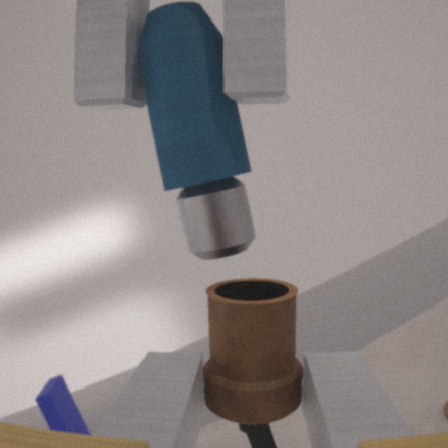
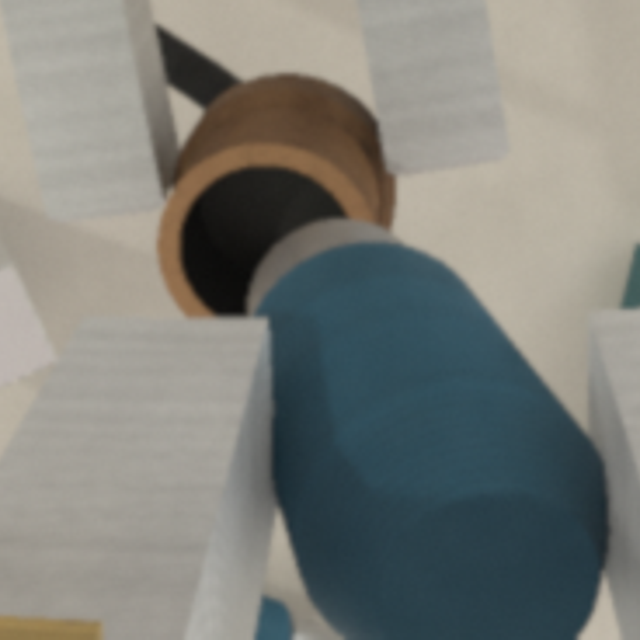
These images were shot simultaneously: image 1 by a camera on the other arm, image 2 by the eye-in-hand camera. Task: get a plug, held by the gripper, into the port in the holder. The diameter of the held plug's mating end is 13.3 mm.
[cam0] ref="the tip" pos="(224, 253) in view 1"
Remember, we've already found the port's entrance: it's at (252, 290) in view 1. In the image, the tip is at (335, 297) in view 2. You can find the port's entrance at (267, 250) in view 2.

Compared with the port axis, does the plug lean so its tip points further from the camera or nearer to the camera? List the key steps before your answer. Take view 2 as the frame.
Tip at (335, 297)
30 mm back along its center line: (416, 454)
If it were straight, that would be at (310, 461)
The difference has a component of 24.0 px nearer to the camera
At about 15.61 px/mm, that's 24.0 / 15.61 = 1.5 mm
Its back end leans asin(1.5 / 30) = 3° that way, so its tip points further from the camera
Final answer: further

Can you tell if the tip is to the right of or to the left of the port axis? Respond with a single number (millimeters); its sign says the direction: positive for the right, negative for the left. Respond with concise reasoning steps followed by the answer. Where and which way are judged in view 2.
Tip at (335, 297), port at (267, 250)
Gap along the axis ≈ 6.6 mm
Pushed straight in, it lands at (338, 270)
Its miss has a component of 74.1 px to the right
Scale that way ≈ 12.84 px/mm
Offset = 74.1 / 12.84 = 5.8 mm
Final answer: 5.8

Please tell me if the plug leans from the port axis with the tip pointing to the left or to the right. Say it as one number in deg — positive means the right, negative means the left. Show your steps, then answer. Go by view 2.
Tip at (335, 297)
30 mm back along its center line: (416, 454)
If it were straight, that would be at (310, 461)
The difference has a component of 101.8 px to the right
At about 17.57 px/mm, that's 101.8 / 17.57 = 5.8 mm
Its back end leans asin(5.8 / 30) = 11° that way, so its tip points to the left
Final answer: -11
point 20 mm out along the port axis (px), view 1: (250, 183)
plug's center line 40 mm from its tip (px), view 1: (180, 48)
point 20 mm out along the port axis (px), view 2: (241, 337)
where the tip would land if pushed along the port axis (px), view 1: (224, 286)
